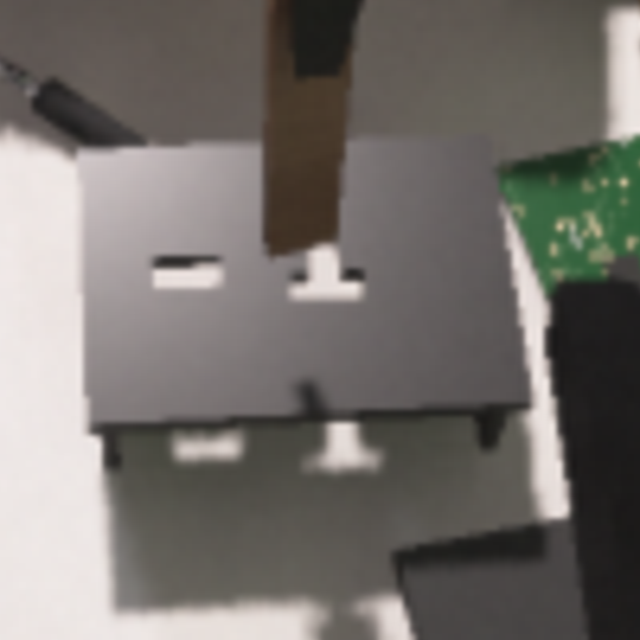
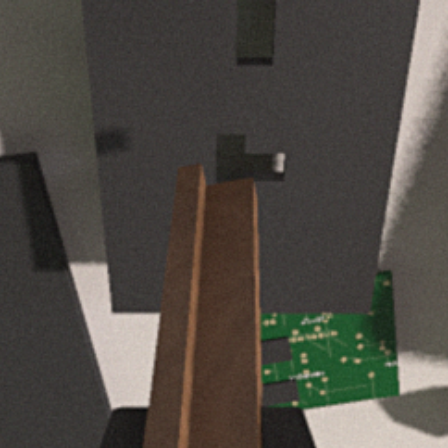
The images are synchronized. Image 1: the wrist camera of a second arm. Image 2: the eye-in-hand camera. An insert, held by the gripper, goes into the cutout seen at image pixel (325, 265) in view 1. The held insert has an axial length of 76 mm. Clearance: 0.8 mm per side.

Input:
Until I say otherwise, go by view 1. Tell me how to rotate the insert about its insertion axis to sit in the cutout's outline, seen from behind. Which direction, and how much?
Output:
Clockwise, 11 degrees
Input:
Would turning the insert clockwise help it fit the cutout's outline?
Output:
Yes.
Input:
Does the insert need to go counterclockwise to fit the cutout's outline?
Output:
No
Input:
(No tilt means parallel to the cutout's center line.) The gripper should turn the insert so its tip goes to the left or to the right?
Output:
So the tip goes to the left.
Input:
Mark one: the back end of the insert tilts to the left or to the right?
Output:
left
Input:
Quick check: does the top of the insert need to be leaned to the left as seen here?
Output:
No.
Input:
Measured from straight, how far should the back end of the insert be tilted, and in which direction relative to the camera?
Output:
2°, away from the camera
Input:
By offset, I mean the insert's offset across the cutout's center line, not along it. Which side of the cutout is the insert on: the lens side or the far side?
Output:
the lens side
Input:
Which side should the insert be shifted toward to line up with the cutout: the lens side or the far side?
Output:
the far side
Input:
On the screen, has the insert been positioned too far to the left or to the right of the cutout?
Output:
It has been positioned too far to the left.
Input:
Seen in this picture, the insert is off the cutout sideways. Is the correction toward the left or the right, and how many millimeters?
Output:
Toward the right, 6 mm
